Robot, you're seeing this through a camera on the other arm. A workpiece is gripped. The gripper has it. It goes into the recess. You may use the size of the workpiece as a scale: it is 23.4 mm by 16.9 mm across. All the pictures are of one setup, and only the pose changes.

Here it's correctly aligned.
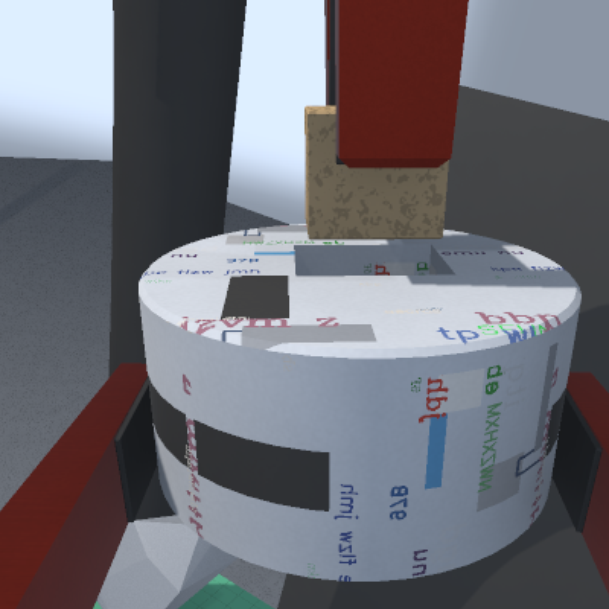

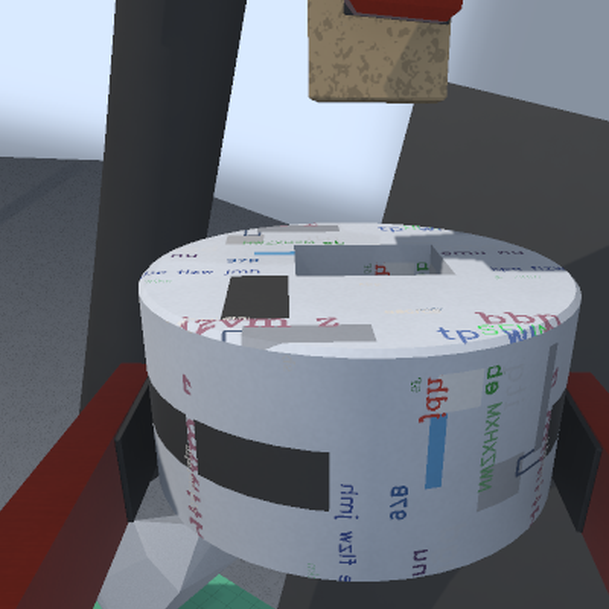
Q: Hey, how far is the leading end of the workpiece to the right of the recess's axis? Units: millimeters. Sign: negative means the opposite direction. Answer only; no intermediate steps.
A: 0.4
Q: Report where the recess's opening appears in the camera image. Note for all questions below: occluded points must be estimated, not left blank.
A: (369, 259)
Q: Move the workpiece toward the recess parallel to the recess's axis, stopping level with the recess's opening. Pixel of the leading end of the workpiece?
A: (371, 249)
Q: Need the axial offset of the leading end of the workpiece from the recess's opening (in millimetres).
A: 27.3 mm

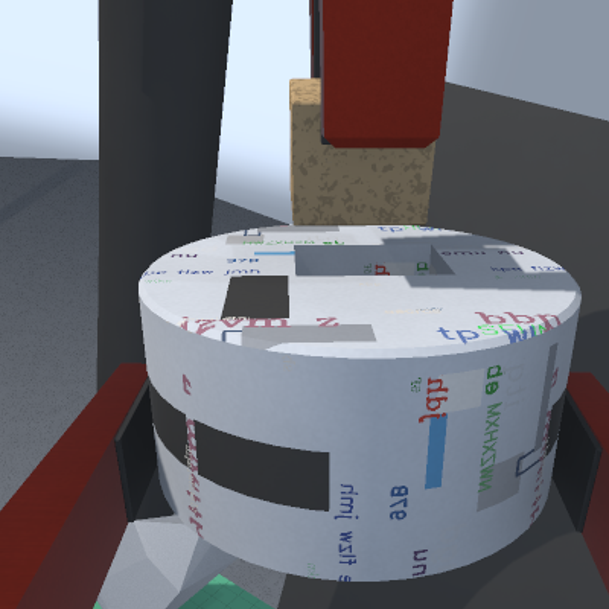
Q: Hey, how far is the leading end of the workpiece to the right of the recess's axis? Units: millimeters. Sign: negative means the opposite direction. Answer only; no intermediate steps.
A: -2.9
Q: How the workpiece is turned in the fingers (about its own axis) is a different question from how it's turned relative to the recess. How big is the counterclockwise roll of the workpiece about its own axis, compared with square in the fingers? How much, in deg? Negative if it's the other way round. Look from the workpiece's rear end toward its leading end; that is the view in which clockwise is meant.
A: 0.0
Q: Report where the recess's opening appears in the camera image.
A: (369, 259)
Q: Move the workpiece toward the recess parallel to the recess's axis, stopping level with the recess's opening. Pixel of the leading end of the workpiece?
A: (353, 256)
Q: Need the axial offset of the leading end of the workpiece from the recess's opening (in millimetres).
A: 9.1 mm

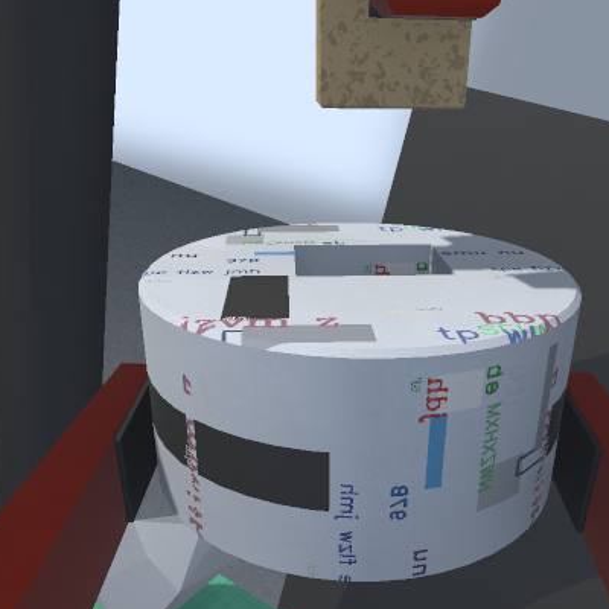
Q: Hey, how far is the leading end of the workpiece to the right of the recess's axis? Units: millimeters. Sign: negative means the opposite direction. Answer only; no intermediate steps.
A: 2.0
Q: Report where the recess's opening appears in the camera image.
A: (369, 259)
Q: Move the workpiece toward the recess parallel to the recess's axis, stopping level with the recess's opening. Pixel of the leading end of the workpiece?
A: (379, 258)
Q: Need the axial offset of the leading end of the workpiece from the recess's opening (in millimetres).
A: 27.0 mm

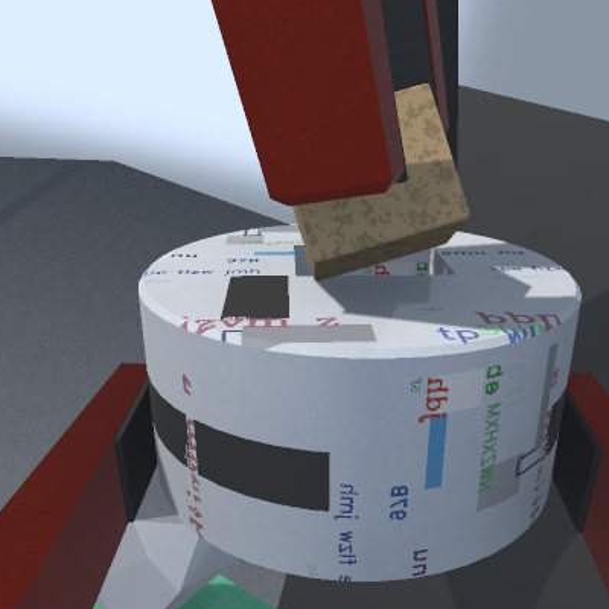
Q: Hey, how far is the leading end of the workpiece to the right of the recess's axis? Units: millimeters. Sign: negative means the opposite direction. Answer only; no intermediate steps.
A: 3.0
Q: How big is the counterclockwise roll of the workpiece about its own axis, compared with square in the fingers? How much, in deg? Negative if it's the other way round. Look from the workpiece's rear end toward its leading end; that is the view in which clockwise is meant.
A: 31.0
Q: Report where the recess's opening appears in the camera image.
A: (369, 259)
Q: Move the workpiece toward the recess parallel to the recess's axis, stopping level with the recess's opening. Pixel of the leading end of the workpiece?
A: (385, 293)
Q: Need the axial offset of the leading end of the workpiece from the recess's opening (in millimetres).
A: 6.7 mm

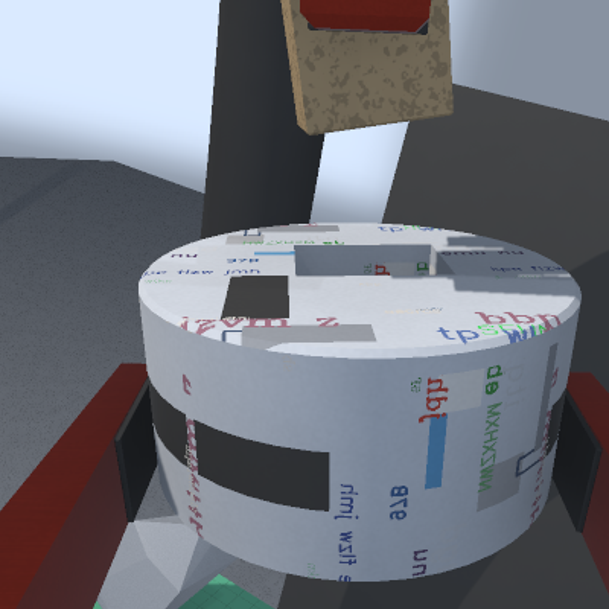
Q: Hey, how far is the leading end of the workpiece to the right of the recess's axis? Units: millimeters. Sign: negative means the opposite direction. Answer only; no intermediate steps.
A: -0.5
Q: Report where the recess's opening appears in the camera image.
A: (369, 259)
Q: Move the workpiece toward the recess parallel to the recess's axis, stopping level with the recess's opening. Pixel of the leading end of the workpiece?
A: (366, 263)
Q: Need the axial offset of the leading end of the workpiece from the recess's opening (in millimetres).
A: 24.7 mm

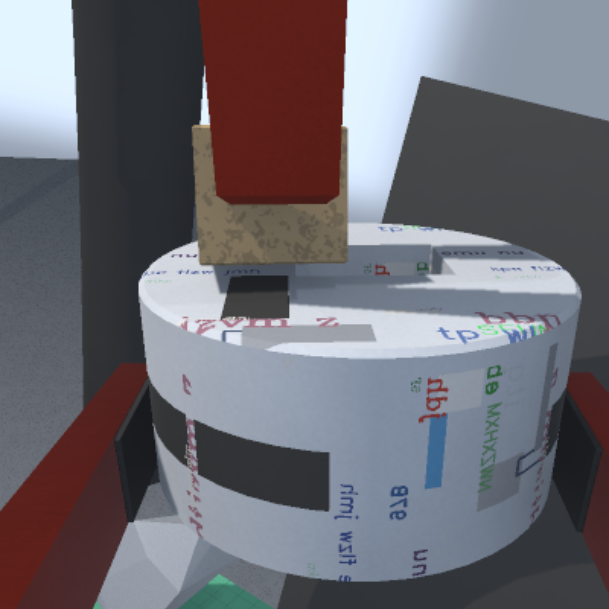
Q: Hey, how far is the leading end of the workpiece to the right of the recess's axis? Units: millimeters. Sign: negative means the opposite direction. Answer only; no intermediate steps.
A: -17.4
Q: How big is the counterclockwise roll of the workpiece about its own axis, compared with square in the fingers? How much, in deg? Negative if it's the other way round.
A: 4.2
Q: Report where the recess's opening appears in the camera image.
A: (369, 259)
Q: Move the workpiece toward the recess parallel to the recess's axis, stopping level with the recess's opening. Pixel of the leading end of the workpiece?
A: (272, 276)
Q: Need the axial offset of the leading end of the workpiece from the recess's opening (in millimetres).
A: 3.1 mm

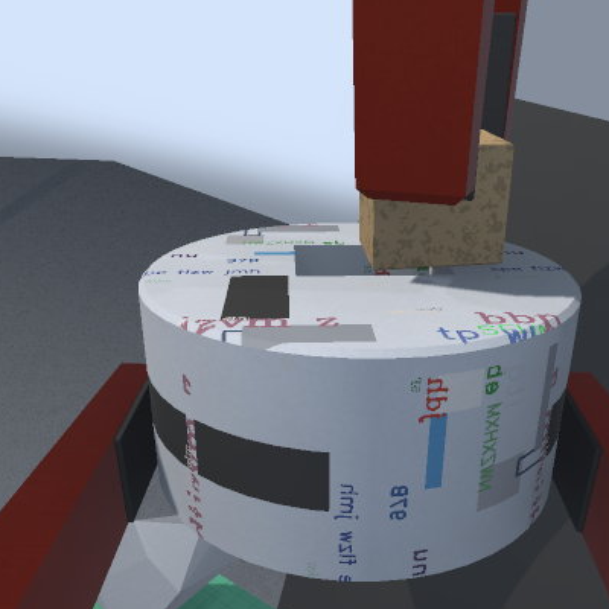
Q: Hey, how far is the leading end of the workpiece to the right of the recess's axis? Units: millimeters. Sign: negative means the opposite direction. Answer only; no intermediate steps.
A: 10.8
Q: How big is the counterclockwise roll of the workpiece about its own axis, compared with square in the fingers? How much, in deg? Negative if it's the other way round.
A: 27.7
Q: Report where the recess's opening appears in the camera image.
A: (369, 259)
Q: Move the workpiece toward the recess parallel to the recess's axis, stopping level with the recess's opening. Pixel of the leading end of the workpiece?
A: (426, 258)
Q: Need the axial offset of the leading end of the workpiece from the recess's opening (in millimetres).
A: 1.0 mm
